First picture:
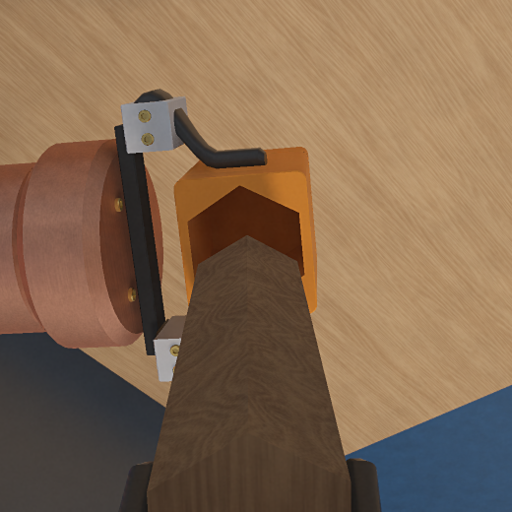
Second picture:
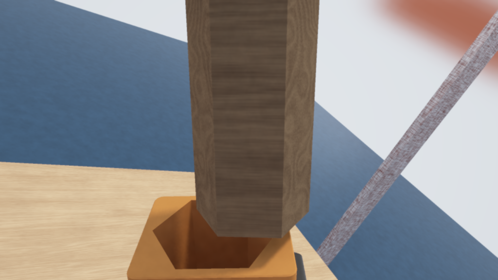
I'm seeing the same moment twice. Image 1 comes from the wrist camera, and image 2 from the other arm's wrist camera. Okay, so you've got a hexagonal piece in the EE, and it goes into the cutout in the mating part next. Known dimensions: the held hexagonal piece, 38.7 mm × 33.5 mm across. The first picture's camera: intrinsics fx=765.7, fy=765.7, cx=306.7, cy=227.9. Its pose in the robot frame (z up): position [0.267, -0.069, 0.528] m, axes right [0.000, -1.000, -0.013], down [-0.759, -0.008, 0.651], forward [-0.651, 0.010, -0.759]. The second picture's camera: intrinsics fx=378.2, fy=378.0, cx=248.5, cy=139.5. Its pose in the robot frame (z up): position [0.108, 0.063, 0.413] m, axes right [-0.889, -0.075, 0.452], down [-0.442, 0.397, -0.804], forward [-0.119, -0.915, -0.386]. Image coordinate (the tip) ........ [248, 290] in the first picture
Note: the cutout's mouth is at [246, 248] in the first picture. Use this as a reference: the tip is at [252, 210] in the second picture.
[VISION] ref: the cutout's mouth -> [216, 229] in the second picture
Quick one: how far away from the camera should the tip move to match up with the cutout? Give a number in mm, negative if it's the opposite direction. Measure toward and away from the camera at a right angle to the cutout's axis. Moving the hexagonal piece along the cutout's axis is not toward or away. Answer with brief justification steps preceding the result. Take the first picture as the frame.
The first picture: tip at [248, 290], cutout at [246, 248]
The second picture: tip at [252, 210], cutout at [216, 229]
Let g be the gap along the axis, d the offset away from the first picture's camera, and s the offset to the right in the first picture
s ≈ 5.0 mm
In the first picture it looks 13.1 mm out along the axis: 0.27 g + 0.96 d - 0.03 s = 13.1
In the second picture it looks 5.6 mm out along the axis: 0.8 g - 0.28 d + 0.53 s = 5.6
Solving: g = 7.8 mm, d = 11.6 mm
So: -11.6

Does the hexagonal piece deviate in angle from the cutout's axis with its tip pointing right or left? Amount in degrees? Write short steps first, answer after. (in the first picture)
Tip at [248, 290]
50 mm back along its center line: [249, 344]
If it were straight, that would be at [233, 345]
The difference has a component of 15.1 px right
At about 3.6 px/mm, that's 15.1 / 3.6 = 4.2 mm
Its rear end leans asin(4.2 / 50) = 5° that way, so its tip points left
So: 5° left

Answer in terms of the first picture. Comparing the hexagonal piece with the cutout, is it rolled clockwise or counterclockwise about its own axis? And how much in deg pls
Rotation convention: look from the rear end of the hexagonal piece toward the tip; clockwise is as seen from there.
4° clockwise

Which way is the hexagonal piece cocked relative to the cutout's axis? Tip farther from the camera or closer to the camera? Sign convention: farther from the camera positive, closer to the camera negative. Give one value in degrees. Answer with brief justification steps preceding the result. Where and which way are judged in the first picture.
If it were straight, the hexagonal piece would be seen about 19° from end-on
It's seen about 18° from end-on
Its rear end leans 19 - 18 = 1° closer to the camera, so its tip points farther from the camera
So: 1
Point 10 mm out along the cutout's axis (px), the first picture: [243, 256]
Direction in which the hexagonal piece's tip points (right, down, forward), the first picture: [-0.08, -0.22, 0.97]
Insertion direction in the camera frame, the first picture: [0.01, -0.23, 0.97]
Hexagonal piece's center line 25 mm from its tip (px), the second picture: [252, 141]
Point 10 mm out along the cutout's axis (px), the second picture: [214, 205]
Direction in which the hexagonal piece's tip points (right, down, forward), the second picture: [0.01, 0.95, 0.31]
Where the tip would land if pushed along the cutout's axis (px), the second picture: [252, 228]
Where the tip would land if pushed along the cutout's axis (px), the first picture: [250, 283]
